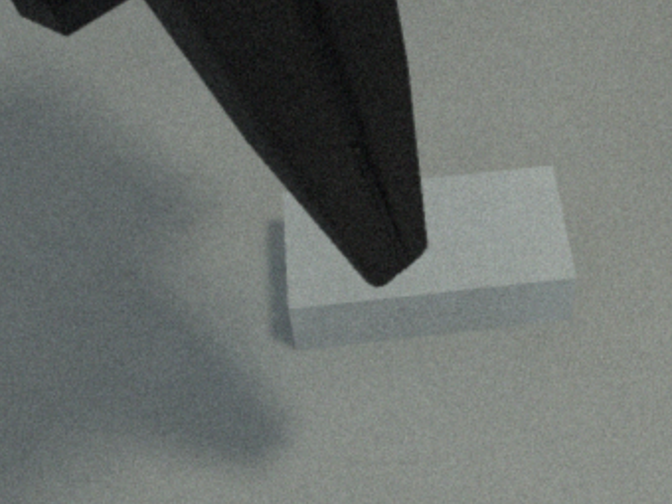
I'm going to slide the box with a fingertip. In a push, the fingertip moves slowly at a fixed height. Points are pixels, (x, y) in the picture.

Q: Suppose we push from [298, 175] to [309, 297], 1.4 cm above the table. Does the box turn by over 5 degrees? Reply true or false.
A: true
